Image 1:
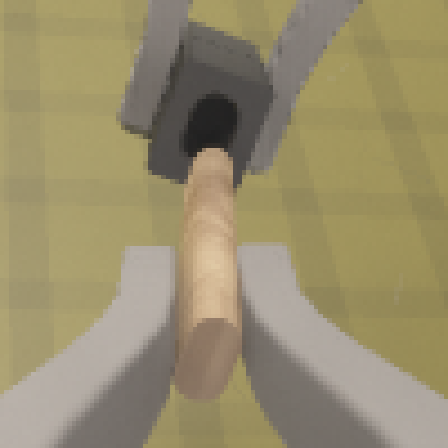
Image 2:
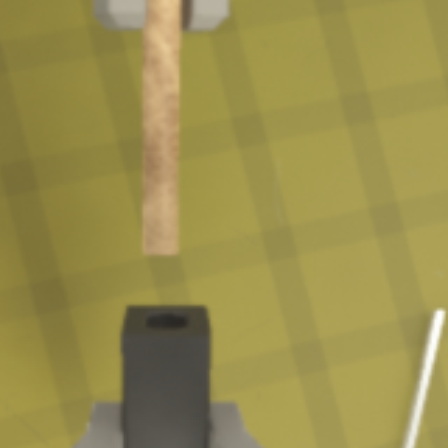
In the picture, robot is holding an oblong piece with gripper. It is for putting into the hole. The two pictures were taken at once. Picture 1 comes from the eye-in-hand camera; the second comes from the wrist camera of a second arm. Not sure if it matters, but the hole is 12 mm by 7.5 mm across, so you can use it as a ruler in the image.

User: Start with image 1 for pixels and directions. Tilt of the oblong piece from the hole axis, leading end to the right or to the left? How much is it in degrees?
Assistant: 1° right
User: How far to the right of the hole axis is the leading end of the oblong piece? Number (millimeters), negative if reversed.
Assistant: -1
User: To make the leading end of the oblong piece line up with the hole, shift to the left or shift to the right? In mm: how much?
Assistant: 1 mm right
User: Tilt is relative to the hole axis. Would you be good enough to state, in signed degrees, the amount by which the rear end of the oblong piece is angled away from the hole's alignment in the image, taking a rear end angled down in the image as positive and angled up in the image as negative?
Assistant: +3°
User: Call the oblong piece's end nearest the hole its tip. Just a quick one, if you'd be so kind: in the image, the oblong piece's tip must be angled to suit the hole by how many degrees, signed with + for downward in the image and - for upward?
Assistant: +3°
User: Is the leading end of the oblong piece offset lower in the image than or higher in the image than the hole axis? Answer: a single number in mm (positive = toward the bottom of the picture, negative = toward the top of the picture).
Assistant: 5
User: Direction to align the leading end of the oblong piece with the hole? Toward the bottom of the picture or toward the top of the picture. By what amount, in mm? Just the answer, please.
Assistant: 5 mm up
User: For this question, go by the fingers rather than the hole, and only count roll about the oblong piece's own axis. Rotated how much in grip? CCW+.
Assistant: -20°
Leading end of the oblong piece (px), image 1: [208, 179]
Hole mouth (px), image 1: [210, 131]
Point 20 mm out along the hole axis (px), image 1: [213, 160]
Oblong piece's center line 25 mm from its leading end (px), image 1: [208, 235]
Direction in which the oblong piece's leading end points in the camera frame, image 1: [0.01, -0.39, 0.92]
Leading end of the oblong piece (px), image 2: [160, 251]
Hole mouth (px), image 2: [166, 319]
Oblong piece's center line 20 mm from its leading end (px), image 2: [160, 135]
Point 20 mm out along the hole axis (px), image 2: [167, 207]
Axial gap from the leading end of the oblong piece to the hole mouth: 11 mm
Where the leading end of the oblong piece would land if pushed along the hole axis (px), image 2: [160, 312]
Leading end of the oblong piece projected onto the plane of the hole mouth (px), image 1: [206, 161]
